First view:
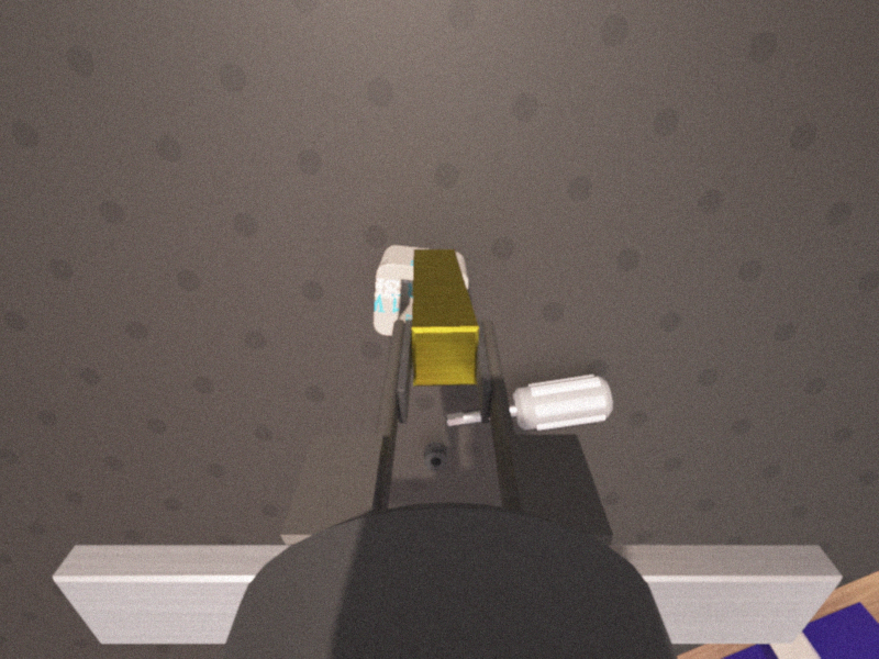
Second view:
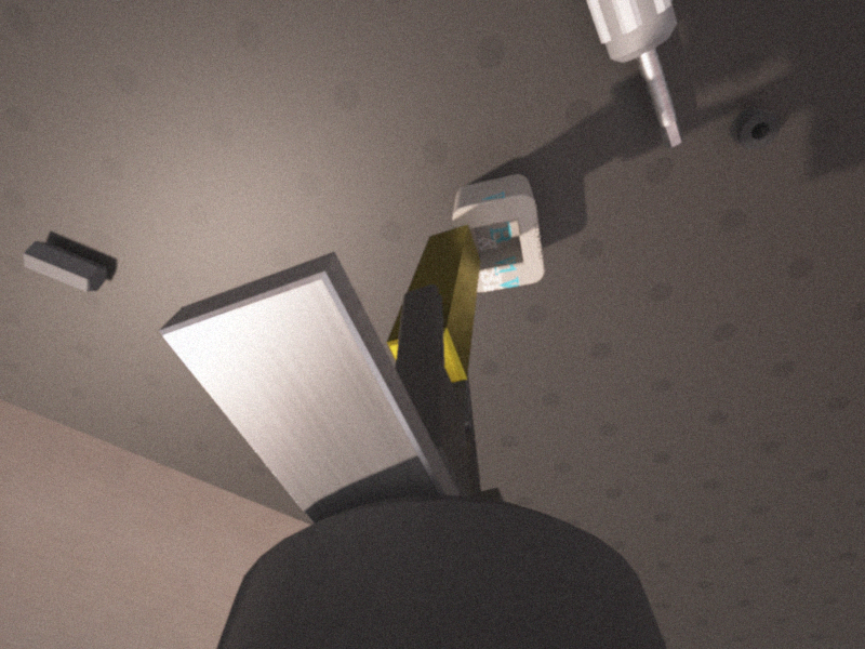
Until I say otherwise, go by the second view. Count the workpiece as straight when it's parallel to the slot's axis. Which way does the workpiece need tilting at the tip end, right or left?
Left

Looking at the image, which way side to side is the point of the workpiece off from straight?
Right

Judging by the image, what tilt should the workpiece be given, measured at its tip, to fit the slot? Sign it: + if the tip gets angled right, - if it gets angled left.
-2°

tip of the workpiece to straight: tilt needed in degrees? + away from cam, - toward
-2°

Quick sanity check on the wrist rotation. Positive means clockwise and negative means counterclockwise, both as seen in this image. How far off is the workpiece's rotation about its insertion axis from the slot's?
-6°

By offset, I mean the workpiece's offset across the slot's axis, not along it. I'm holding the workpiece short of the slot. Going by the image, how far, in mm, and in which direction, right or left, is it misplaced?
18.9 mm, left
